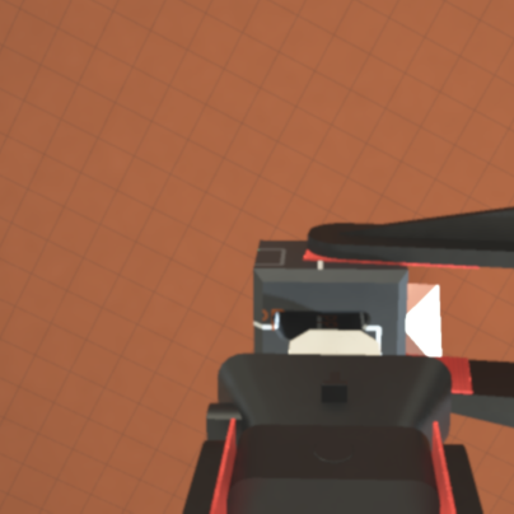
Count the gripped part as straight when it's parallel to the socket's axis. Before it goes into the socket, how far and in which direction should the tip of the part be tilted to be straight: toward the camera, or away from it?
3° away from the camera
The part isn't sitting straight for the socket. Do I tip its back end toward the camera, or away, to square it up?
Toward
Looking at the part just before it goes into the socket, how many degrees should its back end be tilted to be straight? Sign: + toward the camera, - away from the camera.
+3°
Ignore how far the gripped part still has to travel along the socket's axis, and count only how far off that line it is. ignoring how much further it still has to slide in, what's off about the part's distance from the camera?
it's too far
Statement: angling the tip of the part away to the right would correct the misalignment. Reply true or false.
false
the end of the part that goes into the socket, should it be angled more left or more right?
left
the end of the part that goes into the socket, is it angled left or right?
right
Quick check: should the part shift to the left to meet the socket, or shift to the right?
It should shift to the left.
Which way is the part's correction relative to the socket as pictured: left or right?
Left
